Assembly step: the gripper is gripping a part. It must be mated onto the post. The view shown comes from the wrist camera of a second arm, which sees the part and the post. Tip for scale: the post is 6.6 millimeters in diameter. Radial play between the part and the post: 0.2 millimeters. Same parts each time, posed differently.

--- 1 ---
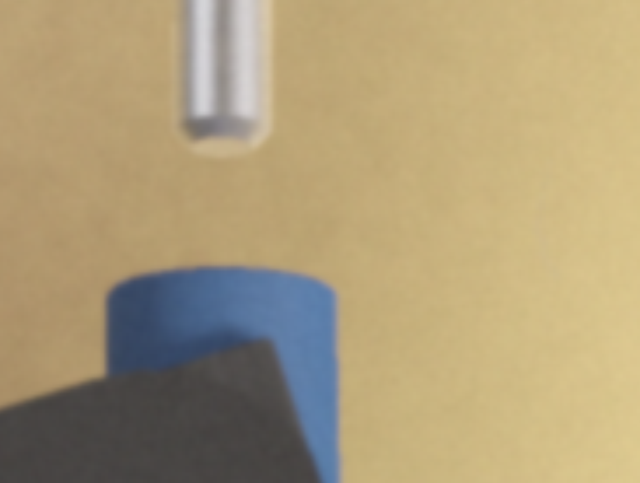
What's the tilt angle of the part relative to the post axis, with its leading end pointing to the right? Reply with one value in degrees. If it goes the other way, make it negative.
0
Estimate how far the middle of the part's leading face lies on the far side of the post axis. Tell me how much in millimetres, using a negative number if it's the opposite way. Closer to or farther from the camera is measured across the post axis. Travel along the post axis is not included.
0.0
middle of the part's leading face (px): [221, 293]

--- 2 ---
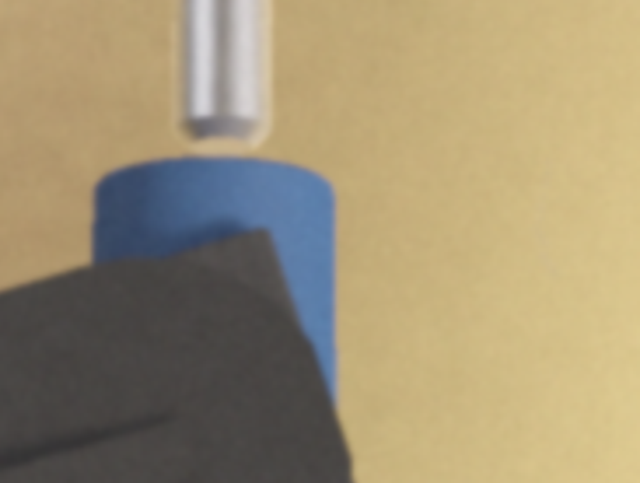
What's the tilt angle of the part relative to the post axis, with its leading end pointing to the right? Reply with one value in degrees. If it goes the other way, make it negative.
0
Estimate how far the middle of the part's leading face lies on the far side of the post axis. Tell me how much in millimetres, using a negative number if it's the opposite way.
-8.1
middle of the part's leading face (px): [213, 187]

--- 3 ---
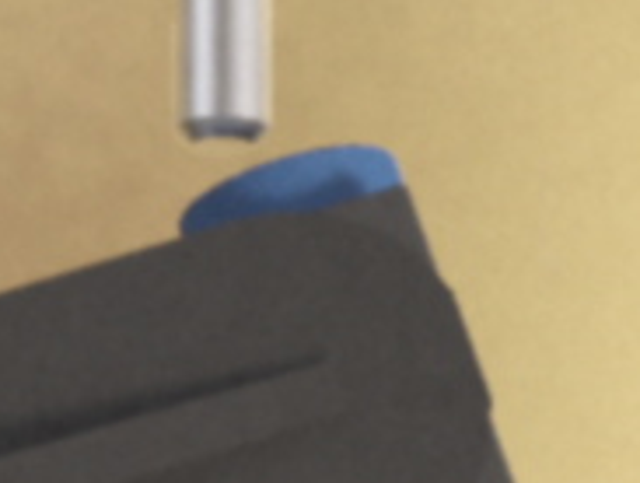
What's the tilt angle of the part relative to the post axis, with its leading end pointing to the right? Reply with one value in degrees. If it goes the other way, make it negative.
-16
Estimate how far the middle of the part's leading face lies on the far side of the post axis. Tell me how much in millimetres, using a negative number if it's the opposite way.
-0.2
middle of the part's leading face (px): [285, 191]

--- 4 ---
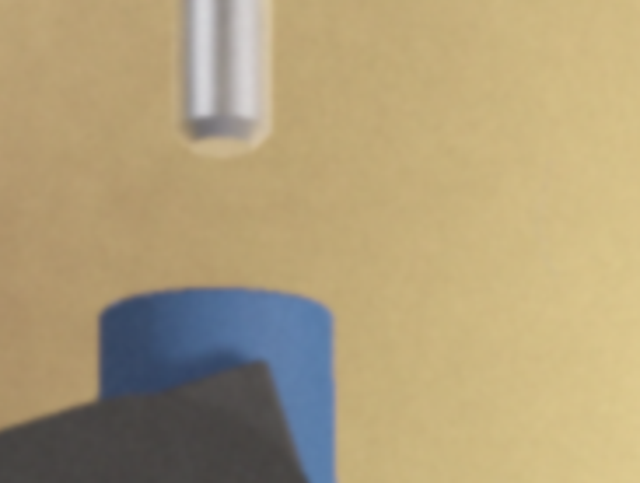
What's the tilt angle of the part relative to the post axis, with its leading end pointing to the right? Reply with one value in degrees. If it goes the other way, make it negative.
0
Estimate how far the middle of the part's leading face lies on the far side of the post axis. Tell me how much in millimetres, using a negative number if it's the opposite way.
-1.7
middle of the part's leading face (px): [216, 313]

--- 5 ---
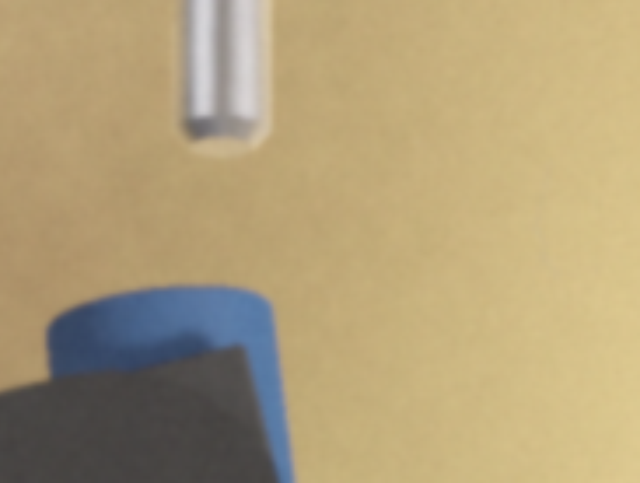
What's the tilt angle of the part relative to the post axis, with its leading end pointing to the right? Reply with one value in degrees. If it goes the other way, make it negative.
-7
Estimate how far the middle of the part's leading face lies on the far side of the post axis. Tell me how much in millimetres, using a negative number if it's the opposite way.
1.7
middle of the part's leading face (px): [158, 316]

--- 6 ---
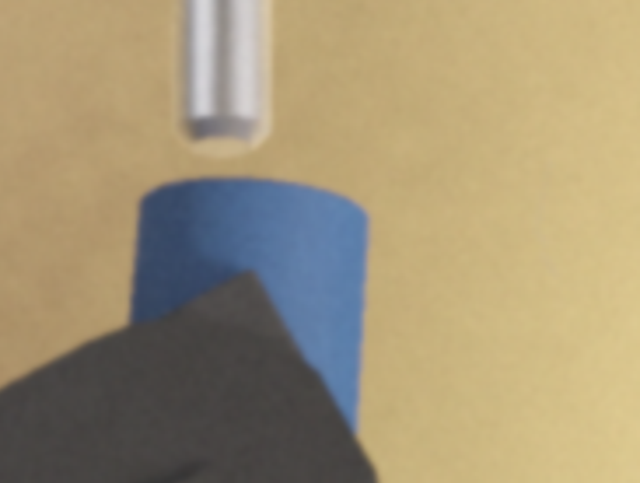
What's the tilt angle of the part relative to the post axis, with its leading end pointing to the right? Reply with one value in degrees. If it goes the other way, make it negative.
4
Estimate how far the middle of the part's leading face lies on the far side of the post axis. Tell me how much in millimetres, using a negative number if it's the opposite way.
-1.8
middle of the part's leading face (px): [254, 208]

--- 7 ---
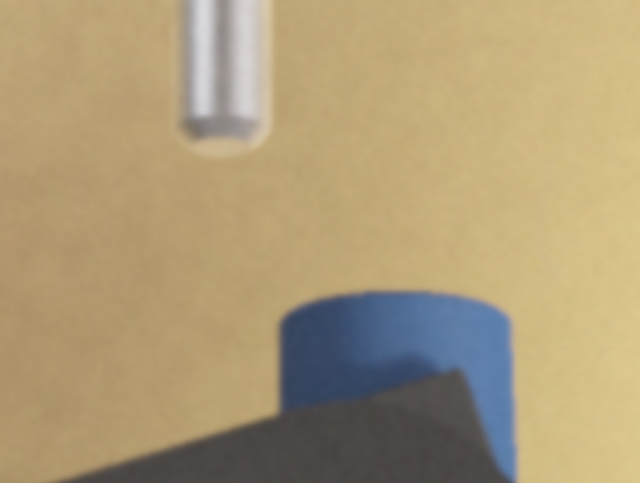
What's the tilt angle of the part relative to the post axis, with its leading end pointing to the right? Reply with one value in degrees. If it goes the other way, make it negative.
1
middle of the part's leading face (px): [394, 321]

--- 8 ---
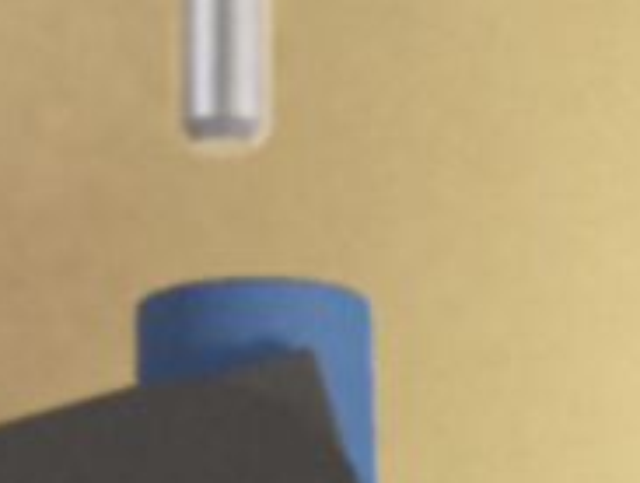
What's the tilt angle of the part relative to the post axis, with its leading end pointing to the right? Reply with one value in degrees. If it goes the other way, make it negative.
0
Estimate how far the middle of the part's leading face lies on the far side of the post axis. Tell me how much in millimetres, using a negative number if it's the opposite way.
-2.4
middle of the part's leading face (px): [252, 303]
